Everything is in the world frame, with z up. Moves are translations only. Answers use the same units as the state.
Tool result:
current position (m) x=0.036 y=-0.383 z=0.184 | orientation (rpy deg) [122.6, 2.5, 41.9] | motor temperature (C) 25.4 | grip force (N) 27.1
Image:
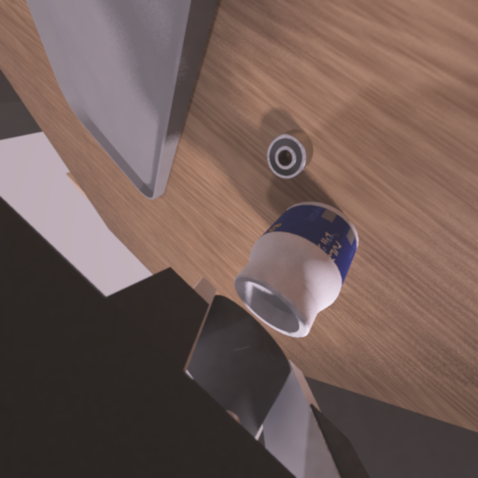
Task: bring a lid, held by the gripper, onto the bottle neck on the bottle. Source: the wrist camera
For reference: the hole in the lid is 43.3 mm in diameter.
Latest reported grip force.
27.1 N
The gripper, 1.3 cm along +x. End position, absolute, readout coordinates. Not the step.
x=0.049 y=-0.383 z=0.184
